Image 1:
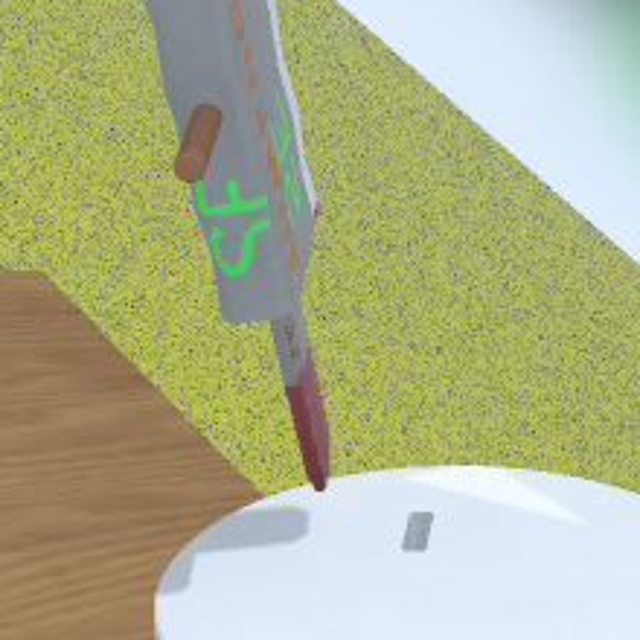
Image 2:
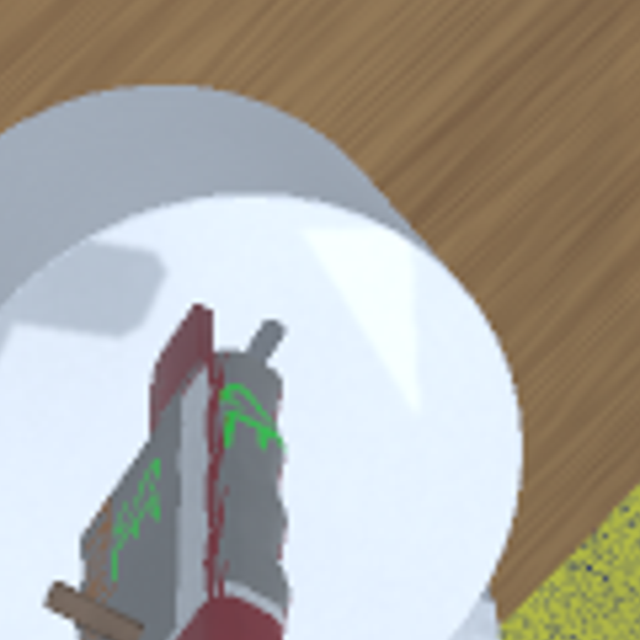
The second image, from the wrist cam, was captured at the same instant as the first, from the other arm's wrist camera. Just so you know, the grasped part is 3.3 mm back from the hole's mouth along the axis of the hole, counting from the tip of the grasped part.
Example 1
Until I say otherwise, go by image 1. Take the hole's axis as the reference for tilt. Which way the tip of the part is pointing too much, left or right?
It points too much to the right.

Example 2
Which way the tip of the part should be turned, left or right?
It should be turned to the left.

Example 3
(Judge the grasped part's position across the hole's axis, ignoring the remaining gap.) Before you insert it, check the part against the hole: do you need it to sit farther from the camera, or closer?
Closer

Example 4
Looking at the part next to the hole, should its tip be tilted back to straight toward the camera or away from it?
Its tip should be tilted back toward the camera.

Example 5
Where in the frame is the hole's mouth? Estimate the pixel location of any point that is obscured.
(417, 531)

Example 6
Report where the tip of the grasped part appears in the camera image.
(323, 474)

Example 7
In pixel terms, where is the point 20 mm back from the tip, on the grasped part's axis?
(254, 180)

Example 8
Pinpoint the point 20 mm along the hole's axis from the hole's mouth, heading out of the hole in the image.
(416, 214)

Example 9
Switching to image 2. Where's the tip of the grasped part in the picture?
(182, 330)

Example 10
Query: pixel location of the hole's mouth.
(251, 364)

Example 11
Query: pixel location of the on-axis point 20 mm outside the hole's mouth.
(347, 508)

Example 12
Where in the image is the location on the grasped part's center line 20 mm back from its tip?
(178, 516)

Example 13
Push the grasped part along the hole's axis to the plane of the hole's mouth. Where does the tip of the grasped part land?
(168, 309)

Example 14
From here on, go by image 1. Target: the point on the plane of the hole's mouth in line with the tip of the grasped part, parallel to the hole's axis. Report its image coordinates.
(324, 524)

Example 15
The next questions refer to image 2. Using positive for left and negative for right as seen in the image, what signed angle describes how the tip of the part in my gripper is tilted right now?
-13.5°
